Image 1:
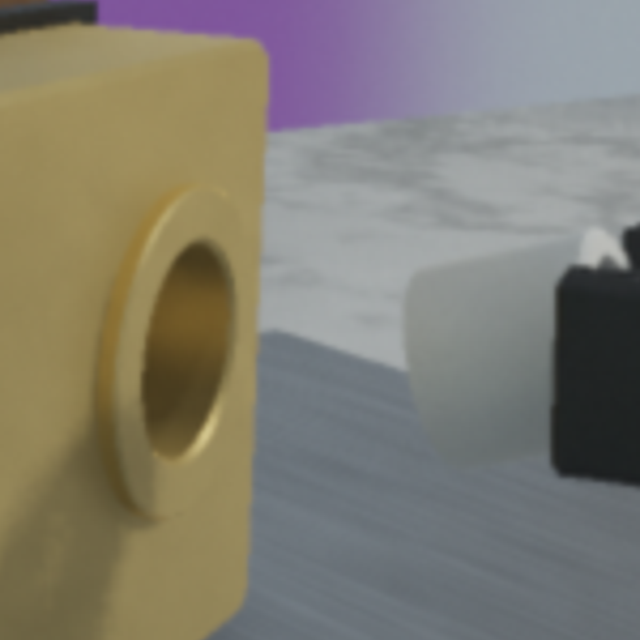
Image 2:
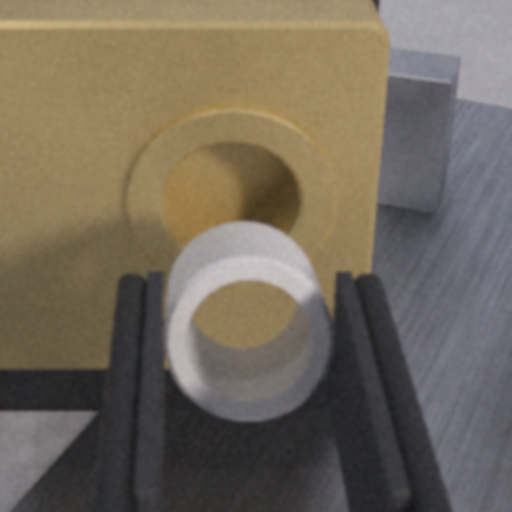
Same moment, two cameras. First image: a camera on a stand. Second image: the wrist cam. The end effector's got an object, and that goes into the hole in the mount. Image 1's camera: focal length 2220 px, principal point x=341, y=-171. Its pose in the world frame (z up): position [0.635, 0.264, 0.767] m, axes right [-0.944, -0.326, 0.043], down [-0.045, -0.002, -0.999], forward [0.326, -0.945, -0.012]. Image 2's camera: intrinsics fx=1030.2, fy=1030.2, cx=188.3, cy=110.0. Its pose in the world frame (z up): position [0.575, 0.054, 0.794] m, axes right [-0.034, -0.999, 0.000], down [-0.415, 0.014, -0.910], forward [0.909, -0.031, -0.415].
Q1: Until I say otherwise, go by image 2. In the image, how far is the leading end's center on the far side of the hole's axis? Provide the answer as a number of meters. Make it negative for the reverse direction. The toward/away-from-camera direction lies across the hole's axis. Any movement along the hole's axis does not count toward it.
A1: -0.0019
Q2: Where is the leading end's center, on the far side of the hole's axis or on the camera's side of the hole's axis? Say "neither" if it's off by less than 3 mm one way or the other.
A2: neither
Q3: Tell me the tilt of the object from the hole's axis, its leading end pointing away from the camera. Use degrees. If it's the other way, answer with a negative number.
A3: +18
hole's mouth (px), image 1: x=191, y=351
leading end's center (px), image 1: x=445, y=366
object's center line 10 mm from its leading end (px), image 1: x=534, y=349
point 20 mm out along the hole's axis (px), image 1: x=363, y=375
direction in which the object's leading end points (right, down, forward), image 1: [-0.90, 0.27, 0.35]
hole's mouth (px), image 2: x=231, y=205
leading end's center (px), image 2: x=242, y=294
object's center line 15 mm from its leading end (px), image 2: x=247, y=329
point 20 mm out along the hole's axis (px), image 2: x=236, y=272
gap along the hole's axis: 0.0288 m
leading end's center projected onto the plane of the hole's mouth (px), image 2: x=234, y=195
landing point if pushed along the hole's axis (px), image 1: x=193, y=332
